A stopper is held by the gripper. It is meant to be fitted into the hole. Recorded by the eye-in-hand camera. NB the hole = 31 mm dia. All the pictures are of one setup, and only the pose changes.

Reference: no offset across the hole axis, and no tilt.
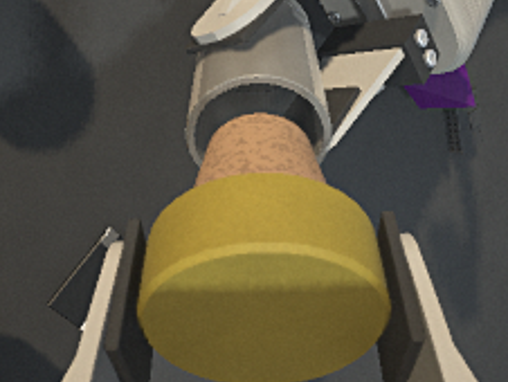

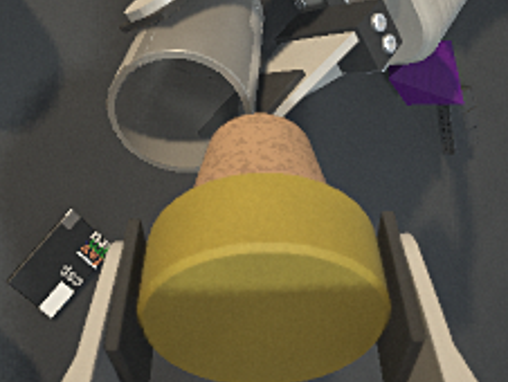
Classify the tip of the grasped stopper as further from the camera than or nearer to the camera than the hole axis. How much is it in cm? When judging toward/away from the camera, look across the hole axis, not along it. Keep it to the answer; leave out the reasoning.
Further, 0.27 cm
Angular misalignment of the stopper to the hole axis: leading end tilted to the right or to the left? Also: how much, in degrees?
Left, 4 deg

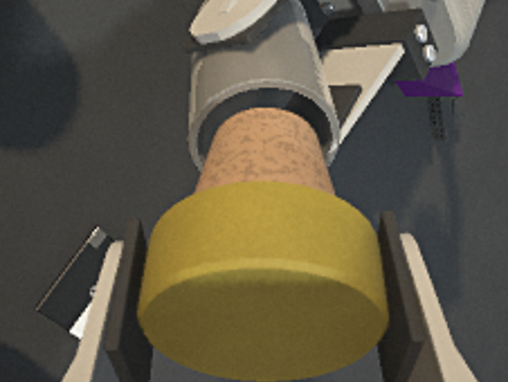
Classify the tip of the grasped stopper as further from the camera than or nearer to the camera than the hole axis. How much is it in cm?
0.00 cm
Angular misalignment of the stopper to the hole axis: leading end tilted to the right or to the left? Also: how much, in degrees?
Right, 5 deg

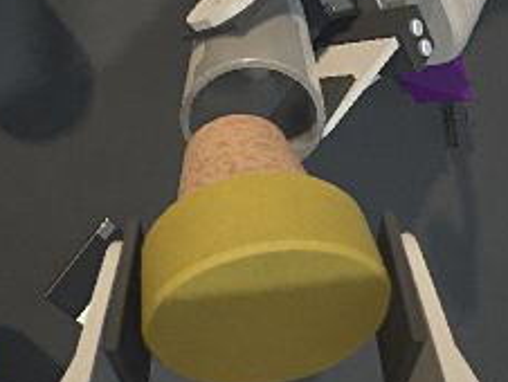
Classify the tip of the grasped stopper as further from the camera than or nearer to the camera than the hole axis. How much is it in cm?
Further, 0.25 cm
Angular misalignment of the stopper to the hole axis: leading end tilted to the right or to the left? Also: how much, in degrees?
Left, 8 deg

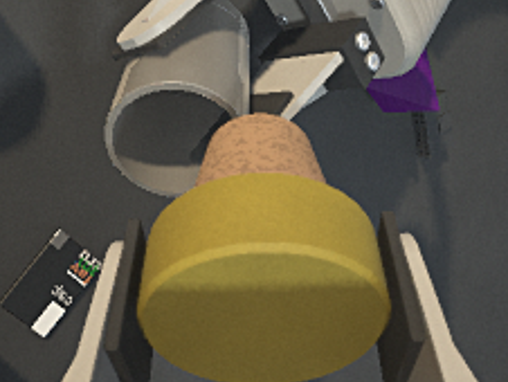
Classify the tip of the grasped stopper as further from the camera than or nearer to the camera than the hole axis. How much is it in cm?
Nearer, 0.24 cm
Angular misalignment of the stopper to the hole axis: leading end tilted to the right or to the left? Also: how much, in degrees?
0 deg

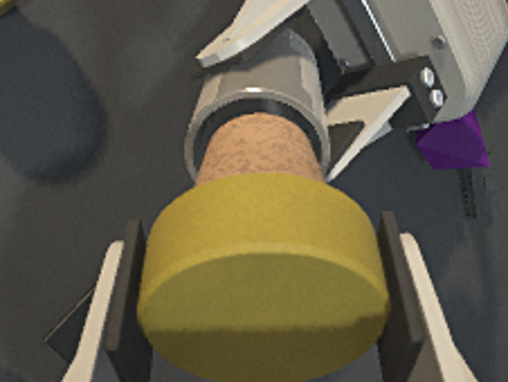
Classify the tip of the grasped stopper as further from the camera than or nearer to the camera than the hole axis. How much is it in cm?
Nearer, 0.26 cm
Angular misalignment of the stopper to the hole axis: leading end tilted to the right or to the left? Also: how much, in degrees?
Left, 4 deg
